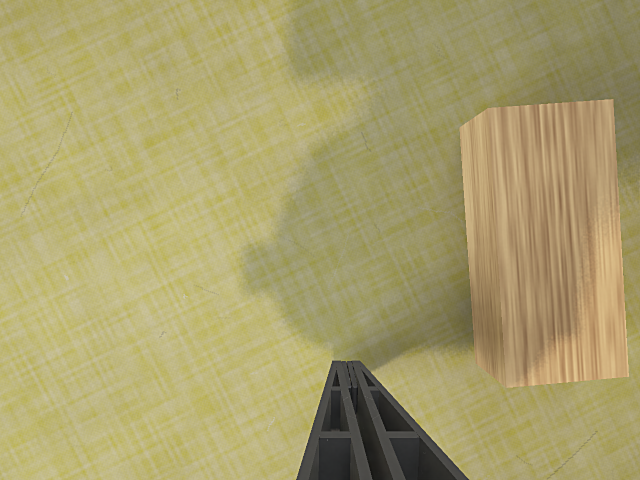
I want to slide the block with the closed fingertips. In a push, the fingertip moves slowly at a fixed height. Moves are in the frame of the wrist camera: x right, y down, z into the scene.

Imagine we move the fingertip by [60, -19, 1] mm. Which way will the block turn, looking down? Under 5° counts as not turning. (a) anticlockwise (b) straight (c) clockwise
a

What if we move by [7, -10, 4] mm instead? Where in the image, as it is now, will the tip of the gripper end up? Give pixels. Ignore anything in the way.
[365, 340]
